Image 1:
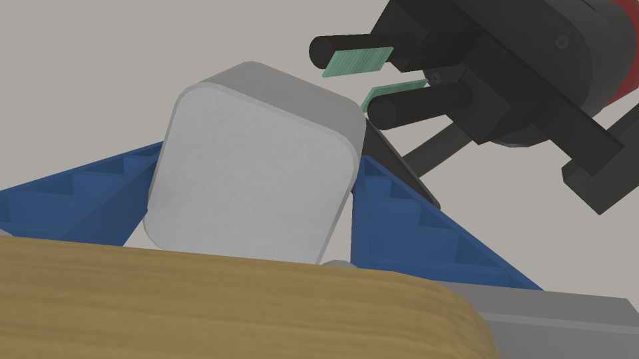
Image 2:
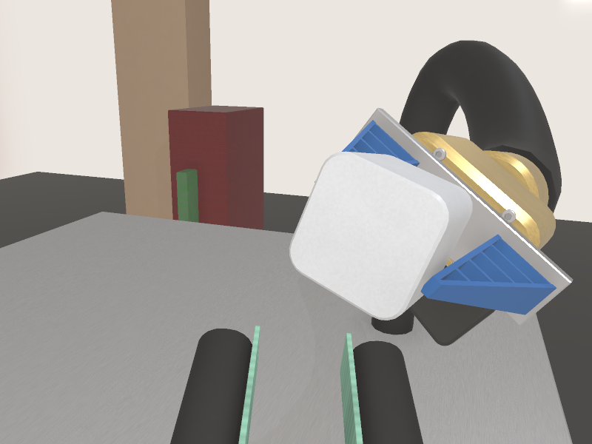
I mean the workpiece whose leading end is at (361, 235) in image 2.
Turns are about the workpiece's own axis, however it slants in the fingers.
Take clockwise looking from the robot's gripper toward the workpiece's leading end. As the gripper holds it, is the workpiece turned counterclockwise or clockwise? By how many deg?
17° clockwise

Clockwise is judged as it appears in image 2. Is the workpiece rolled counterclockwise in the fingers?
Yes

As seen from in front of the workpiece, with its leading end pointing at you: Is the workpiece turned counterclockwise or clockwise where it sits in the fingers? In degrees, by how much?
17° counterclockwise
